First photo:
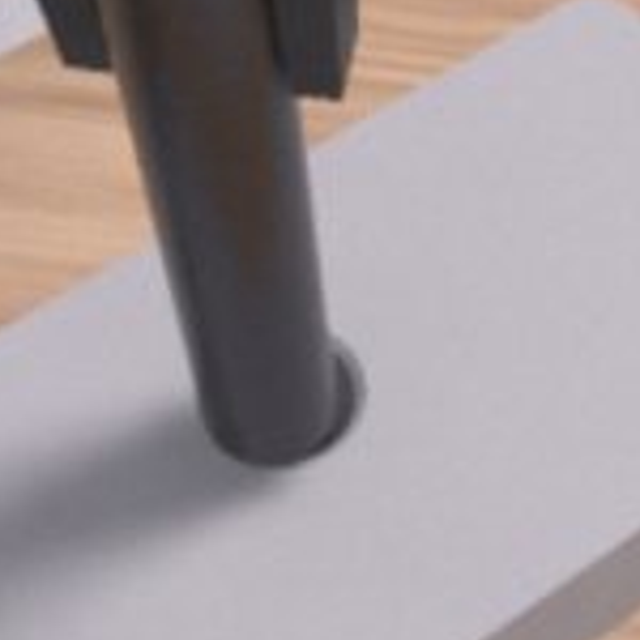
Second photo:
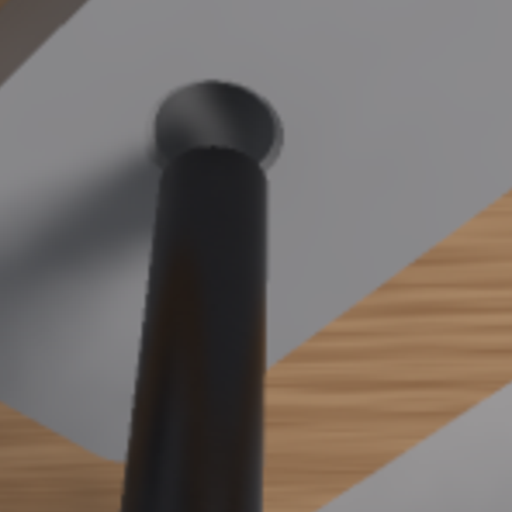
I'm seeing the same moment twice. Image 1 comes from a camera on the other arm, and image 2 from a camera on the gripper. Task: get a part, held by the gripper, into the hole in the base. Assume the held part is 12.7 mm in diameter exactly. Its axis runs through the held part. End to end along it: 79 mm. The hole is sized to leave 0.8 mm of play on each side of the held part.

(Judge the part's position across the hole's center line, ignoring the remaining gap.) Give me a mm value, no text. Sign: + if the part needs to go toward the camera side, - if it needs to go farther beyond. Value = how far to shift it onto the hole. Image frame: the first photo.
-4

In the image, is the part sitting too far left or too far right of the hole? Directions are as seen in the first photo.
Left

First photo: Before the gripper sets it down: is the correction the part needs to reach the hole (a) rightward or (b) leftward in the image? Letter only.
a

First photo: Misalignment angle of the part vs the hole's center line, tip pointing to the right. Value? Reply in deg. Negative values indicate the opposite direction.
0
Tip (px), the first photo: [269, 404]
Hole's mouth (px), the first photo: [281, 393]
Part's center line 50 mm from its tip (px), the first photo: [209, 85]
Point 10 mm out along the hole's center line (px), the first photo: [273, 343]
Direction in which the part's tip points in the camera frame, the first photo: [-0.02, 0.53, 0.85]
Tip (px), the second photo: [214, 188]
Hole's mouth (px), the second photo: [214, 136]
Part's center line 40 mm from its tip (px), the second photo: [194, 469]
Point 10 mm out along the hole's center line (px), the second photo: [210, 191]
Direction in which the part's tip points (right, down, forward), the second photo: [-0.03, -0.59, 0.80]
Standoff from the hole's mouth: 5 mm
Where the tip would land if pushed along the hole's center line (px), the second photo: [216, 161]
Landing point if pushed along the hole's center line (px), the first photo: [273, 428]

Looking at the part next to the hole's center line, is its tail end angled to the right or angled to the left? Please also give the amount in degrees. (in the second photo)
0 degrees
